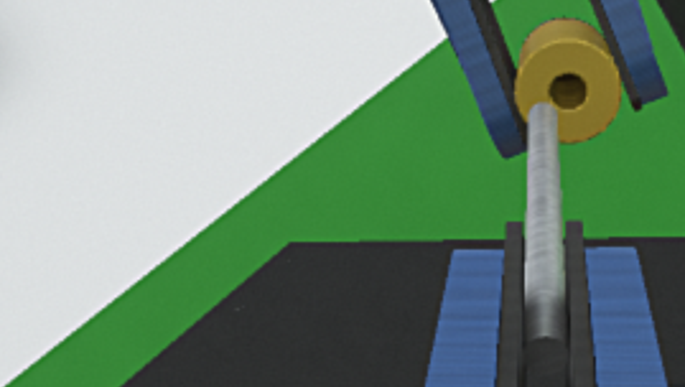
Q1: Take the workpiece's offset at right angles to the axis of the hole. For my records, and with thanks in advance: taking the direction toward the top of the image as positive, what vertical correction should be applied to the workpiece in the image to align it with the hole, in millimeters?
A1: +1 mm
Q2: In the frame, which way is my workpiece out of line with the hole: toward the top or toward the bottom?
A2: bottom
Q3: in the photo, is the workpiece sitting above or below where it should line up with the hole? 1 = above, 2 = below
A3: 2
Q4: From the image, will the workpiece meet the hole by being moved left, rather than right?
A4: No
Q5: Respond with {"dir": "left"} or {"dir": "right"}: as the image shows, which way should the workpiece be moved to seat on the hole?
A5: {"dir": "right"}
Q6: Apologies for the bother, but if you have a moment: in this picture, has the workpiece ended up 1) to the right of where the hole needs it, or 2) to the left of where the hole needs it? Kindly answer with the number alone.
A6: 2
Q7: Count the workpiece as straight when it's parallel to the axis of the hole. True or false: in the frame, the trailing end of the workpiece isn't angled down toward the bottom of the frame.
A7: False
